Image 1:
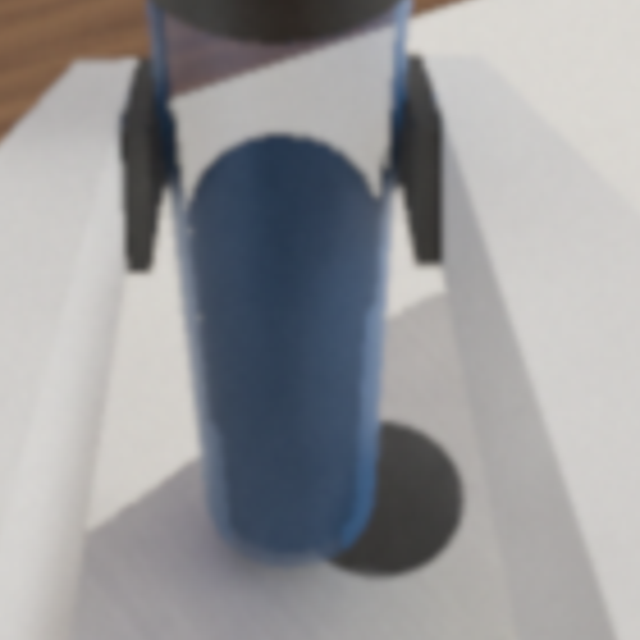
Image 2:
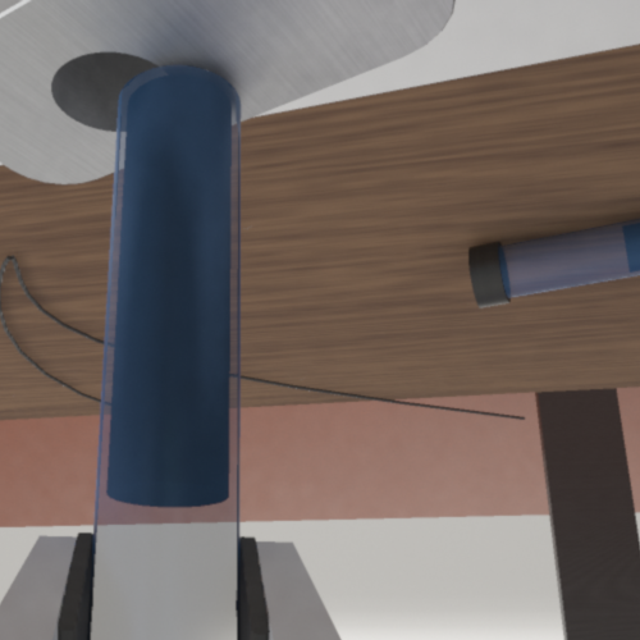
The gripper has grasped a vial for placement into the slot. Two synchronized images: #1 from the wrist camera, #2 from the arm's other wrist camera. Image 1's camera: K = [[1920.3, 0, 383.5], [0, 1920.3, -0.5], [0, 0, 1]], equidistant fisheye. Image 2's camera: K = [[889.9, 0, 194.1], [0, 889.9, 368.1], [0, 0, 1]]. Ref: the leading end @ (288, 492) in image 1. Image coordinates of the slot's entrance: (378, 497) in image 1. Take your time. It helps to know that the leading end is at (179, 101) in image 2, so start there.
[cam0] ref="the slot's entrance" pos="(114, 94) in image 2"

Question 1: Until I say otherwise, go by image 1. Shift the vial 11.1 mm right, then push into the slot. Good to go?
Yes. It's already straight, so go ahead.

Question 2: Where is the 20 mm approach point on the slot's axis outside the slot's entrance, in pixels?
(384, 432)

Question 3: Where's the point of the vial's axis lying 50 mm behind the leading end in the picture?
(284, 304)

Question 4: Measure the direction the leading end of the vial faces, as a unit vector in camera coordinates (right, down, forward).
[-0.03, 0.60, 0.80]

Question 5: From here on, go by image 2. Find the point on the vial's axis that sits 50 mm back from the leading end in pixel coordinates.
(171, 376)

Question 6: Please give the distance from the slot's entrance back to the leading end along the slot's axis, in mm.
0.2 mm

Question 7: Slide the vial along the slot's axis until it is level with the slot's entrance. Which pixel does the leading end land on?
(179, 100)

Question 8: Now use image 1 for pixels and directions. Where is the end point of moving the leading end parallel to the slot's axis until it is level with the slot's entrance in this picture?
(288, 493)
